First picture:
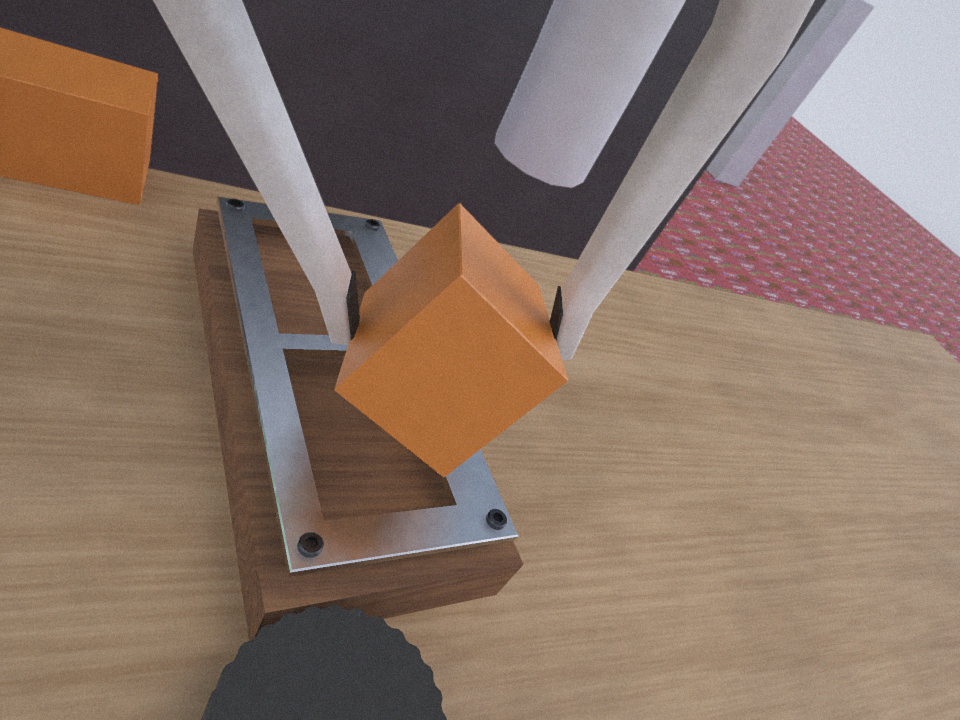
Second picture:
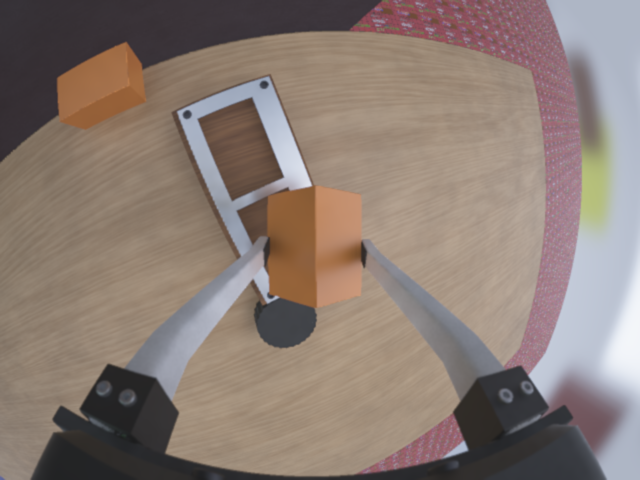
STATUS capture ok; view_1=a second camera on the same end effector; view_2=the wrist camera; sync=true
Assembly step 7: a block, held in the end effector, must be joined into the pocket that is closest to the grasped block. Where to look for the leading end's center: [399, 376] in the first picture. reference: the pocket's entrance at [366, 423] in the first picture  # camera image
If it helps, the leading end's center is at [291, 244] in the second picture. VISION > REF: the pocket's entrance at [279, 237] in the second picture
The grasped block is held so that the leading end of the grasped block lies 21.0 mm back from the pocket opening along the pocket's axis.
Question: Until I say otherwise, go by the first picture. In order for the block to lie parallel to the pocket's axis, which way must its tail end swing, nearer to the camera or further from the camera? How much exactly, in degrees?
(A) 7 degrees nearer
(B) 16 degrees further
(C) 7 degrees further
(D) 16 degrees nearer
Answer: D
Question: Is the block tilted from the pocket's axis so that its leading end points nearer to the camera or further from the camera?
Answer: nearer
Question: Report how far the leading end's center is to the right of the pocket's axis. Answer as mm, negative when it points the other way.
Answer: 2.6
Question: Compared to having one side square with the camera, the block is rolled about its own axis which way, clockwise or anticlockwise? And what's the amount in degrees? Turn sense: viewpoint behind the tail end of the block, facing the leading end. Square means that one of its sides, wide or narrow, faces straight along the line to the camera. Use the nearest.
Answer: anticlockwise, 19 degrees
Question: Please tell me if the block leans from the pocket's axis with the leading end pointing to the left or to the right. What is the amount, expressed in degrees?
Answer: left, 21 degrees
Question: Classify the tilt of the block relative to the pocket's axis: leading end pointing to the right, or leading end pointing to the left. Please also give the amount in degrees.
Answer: left, 21 degrees
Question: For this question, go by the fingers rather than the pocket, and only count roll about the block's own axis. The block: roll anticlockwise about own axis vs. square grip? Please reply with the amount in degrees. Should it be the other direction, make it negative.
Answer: 2
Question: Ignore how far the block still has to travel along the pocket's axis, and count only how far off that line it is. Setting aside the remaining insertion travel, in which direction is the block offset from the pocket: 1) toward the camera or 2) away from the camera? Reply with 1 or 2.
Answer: 2
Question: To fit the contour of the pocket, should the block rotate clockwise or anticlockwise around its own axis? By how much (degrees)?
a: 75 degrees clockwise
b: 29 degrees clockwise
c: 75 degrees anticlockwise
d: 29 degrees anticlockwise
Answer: d
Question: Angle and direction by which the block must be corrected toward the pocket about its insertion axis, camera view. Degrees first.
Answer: 29° counterclockwise
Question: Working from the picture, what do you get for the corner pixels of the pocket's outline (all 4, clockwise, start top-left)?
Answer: [282, 348], [397, 351], [457, 505], [324, 520]
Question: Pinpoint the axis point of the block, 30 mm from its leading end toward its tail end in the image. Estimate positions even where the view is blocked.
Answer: [481, 304]
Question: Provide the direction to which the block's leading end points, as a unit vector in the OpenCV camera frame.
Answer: [-0.73, 0.61, 0.31]
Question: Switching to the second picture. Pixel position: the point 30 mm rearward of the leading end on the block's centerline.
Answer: [327, 245]
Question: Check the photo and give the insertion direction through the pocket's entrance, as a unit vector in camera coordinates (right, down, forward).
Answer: [-0.36, -0.26, 0.90]
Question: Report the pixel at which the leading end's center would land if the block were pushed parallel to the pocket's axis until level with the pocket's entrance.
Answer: [283, 236]
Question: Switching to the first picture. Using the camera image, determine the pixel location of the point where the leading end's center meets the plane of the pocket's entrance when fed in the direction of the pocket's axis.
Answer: [375, 424]
